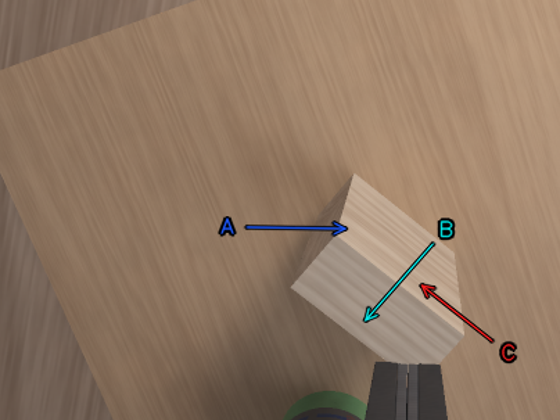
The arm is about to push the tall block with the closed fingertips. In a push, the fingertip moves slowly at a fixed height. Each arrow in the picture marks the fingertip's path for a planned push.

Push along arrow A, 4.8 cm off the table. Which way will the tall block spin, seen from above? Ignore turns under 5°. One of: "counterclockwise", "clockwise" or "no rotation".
clockwise

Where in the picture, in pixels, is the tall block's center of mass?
(382, 267)

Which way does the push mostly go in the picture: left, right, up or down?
right

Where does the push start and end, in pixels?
From (246, 227) to (345, 228)
